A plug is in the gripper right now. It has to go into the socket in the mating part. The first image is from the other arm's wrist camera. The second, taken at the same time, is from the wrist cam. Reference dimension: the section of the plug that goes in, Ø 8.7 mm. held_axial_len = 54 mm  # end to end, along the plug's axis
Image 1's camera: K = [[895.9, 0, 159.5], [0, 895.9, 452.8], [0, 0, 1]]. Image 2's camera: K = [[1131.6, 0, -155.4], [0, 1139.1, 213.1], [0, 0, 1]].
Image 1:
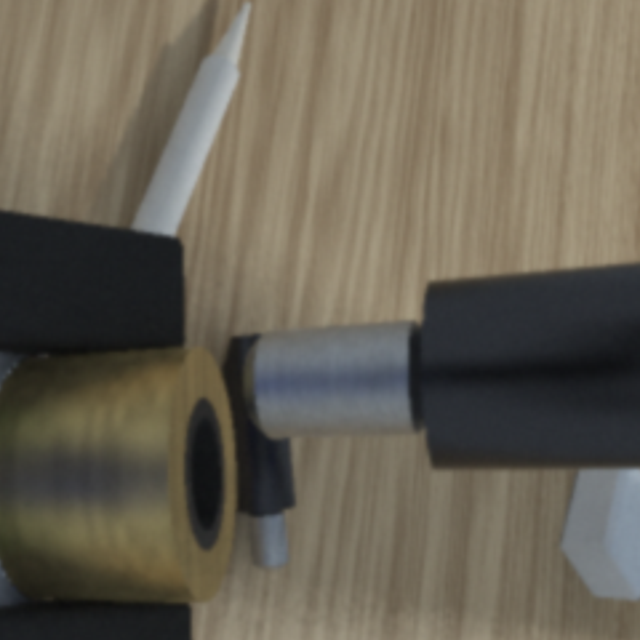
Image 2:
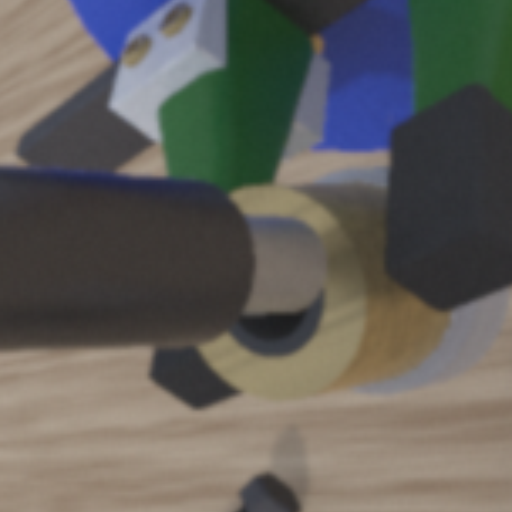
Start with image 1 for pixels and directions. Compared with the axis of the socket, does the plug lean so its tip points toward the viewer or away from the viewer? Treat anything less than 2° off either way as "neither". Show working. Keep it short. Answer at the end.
If it were straight, the plug would be seen about 78° from end-on
It's seen about 73° from end-on
Its tail end leans 78 - 73 = 5° toward the viewer, so its tip points away from the viewer
Answer: Away
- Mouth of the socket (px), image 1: [206, 474]
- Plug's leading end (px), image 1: [255, 385]
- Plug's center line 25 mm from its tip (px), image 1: [595, 368]
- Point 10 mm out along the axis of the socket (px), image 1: [327, 471]
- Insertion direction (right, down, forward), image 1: [-0.95, 0.03, 0.31]
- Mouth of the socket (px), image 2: [266, 293]
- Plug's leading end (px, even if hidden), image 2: [295, 264]
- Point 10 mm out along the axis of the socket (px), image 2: [199, 301]
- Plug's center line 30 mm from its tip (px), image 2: [43, 259]
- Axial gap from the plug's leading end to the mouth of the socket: 4.4 mm
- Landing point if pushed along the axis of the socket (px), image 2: [323, 261]
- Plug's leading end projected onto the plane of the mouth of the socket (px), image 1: [203, 388]
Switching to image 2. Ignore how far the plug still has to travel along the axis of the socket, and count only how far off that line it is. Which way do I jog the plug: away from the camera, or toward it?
away
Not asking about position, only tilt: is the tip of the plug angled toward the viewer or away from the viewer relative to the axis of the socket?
Toward
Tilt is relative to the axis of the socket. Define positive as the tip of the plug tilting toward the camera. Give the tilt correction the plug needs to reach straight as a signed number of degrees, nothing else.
-2
